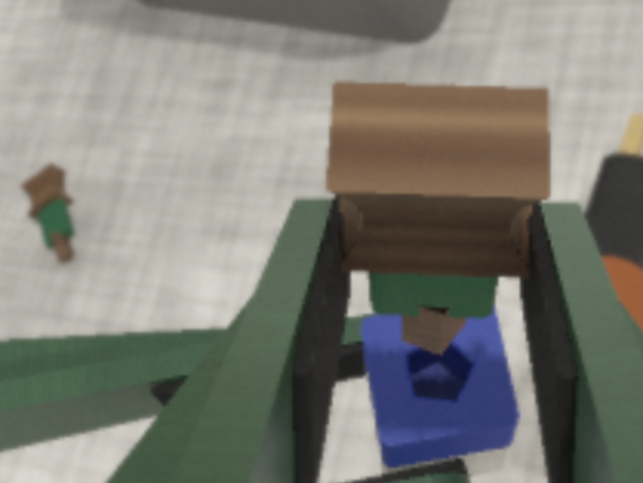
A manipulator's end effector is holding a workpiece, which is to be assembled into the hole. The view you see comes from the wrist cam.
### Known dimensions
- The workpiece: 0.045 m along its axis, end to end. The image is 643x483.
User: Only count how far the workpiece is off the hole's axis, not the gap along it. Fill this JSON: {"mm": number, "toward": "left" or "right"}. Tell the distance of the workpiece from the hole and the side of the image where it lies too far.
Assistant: {"mm": 1.3, "toward": "left"}
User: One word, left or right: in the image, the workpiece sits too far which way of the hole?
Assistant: left
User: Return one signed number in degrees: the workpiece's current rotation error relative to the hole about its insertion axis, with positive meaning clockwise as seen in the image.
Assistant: 12
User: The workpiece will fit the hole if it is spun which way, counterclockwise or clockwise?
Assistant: counterclockwise
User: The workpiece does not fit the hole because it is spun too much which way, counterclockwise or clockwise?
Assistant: clockwise
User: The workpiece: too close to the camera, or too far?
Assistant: Too close
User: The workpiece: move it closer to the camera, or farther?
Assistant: Farther
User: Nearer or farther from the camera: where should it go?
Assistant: farther
